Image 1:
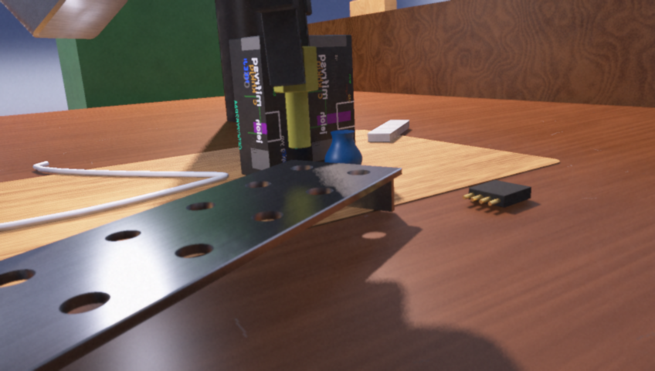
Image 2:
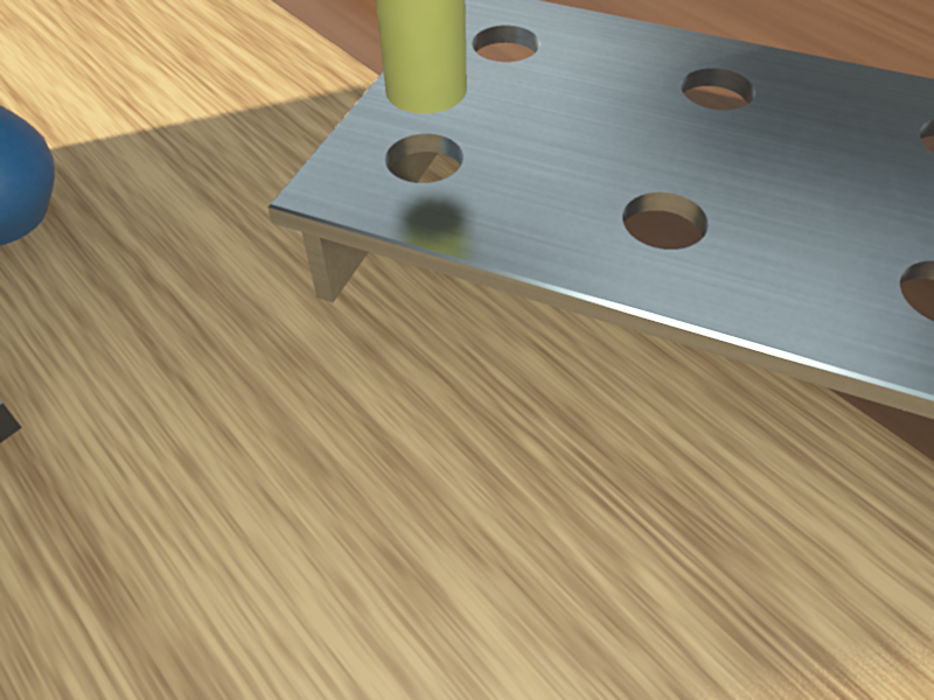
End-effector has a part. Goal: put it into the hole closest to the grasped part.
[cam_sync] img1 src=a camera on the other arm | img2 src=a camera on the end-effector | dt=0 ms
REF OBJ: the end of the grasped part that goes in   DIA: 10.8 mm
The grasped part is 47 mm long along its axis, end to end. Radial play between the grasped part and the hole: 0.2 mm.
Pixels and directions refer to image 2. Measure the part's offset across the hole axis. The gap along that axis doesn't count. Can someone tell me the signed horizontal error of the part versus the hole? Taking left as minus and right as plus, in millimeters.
+0.9 mm

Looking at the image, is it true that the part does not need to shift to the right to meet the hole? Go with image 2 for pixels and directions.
Yes

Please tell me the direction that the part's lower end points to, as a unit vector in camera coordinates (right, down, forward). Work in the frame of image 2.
[0.01, 0.63, 0.78]

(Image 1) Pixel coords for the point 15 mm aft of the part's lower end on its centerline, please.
[297, 115]

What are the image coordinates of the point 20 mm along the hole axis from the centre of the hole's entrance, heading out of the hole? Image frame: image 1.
[299, 128]

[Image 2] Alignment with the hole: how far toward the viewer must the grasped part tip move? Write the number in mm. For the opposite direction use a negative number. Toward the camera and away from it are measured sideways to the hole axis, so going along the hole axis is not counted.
-0.1

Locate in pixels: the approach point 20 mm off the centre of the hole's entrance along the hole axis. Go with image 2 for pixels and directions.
[415, 28]

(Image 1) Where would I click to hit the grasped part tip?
[299, 146]

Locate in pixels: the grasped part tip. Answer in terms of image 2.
[426, 89]

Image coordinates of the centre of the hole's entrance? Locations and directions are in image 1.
[301, 167]

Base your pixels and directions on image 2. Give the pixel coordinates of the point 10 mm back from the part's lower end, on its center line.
[422, 19]

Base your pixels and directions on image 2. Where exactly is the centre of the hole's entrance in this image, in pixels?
[424, 157]

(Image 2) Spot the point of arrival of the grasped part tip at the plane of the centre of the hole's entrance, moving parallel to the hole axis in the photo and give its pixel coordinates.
[430, 157]

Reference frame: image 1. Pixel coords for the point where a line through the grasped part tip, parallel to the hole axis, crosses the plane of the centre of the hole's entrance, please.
[301, 168]

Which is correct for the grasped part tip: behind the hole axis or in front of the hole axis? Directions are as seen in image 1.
in front
